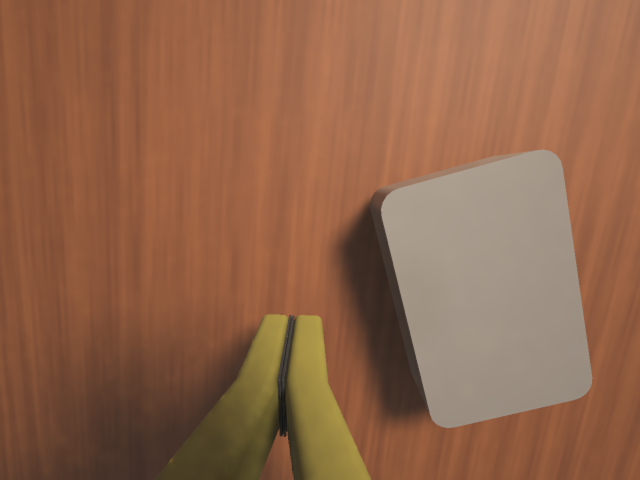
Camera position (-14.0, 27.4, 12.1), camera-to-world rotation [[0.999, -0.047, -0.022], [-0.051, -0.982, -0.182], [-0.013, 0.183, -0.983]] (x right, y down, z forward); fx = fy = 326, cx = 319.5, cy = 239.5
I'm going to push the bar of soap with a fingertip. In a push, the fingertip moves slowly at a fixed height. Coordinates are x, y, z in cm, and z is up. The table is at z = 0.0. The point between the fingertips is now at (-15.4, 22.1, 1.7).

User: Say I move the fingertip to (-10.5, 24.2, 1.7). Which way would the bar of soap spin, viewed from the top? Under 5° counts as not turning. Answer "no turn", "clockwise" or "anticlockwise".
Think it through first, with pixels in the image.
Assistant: The push goes from (292, 339) to (437, 274).
In the image, it goes mostly right.
The center of mass is at (473, 287). Projected to the push's height, it's at (481, 292).
The push's line passes above the center of mass.
Pushing right, above the center of mass, turns it clockwise.
Answer: clockwise

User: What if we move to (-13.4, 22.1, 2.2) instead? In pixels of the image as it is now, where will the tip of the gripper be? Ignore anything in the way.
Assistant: (349, 344)
